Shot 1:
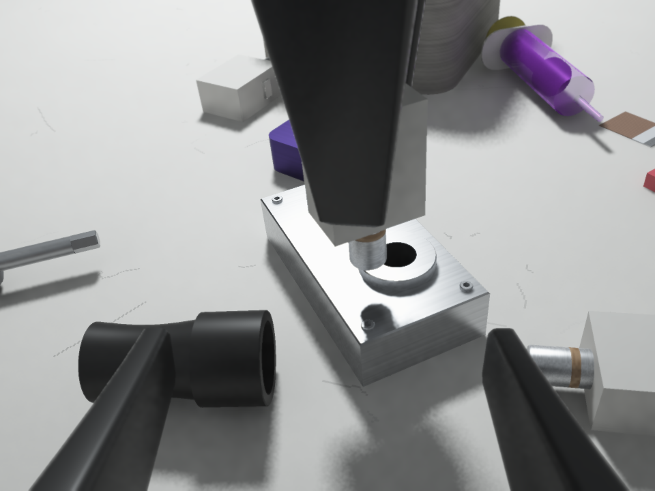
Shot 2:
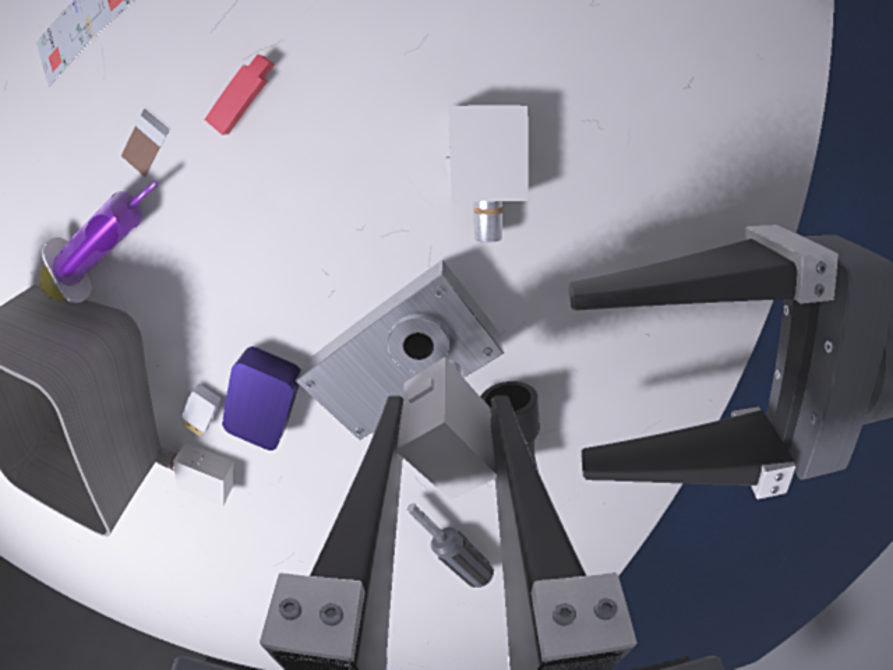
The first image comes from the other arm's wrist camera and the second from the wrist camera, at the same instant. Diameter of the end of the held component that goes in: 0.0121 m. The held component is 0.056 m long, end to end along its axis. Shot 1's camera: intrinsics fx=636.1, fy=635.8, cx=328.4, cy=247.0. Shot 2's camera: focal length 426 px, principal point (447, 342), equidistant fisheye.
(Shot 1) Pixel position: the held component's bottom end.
(368, 258)
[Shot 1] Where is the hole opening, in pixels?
(396, 254)
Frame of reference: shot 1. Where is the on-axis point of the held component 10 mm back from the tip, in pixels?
(366, 234)
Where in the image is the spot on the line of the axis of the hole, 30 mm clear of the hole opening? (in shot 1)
(395, 181)
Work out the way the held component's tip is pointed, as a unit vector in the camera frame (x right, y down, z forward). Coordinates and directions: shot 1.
[0.08, 0.77, 0.63]
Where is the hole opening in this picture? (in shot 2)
(418, 346)
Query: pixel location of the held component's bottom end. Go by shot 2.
(448, 371)
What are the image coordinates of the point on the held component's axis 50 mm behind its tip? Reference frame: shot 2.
(448, 452)
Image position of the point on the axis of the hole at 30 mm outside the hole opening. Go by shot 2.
(413, 385)
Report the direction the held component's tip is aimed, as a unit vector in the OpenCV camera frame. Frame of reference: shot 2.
[0.00, -0.48, 0.88]
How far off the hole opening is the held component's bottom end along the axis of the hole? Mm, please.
8.3 mm
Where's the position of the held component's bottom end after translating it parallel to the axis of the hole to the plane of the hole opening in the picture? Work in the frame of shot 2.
(448, 361)
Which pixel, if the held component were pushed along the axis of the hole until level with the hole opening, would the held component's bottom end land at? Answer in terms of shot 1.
(369, 277)
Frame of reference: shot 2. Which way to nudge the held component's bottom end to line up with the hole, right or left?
left
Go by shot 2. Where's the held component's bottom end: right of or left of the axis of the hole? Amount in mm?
right, 13.4 mm
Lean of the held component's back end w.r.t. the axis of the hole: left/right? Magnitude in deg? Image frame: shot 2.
0 deg
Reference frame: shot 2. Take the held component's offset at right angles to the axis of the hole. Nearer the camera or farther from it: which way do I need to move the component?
Nearer the camera.
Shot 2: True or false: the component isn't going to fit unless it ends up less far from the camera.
True
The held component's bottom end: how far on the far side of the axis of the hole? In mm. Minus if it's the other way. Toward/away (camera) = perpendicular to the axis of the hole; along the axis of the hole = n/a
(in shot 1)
-11.5
